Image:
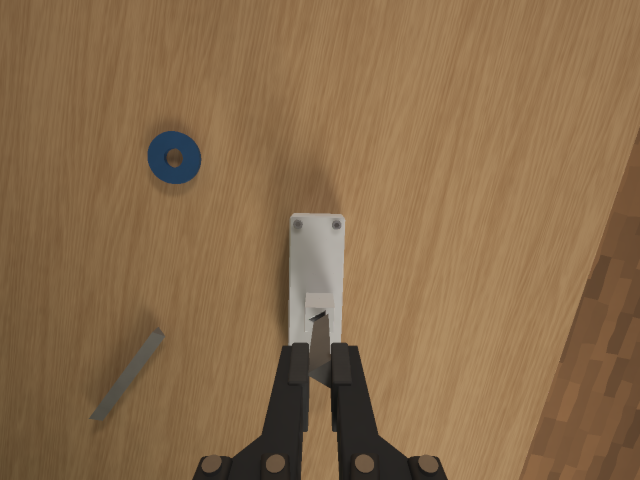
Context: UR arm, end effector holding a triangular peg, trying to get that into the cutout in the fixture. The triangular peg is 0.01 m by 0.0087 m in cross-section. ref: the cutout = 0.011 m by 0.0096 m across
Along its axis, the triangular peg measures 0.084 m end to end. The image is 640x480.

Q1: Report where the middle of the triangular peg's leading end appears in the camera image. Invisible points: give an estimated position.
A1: (323, 322)
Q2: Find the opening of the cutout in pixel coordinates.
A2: (319, 319)
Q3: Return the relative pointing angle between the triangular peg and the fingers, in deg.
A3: 22.0 deg
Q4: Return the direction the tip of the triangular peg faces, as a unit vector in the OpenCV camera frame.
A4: [0.01, 0.01, 1.00]
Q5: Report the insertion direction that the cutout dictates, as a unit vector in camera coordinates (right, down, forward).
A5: [-0.01, -0.15, 0.99]
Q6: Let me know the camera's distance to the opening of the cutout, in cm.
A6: 21.5 cm
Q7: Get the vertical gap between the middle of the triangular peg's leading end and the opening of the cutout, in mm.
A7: 2.4 mm
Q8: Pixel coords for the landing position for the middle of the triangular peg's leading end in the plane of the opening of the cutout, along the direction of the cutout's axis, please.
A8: (323, 320)
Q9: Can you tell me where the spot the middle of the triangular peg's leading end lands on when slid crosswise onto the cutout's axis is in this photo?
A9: (319, 321)
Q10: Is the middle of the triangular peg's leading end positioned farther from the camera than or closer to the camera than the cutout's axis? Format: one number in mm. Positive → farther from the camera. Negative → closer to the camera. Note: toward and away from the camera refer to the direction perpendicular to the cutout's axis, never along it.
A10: 0.4
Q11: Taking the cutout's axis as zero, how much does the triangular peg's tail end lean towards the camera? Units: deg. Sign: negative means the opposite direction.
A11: 9.6
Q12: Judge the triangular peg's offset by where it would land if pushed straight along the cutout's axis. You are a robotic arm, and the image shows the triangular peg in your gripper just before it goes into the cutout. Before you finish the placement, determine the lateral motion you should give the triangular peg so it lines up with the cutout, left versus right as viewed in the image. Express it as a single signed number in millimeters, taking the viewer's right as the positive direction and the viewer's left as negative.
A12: -2.3 mm
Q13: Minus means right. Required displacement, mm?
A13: 2.3 mm
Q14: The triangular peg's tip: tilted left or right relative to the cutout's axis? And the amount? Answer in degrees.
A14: right, 0.8 deg
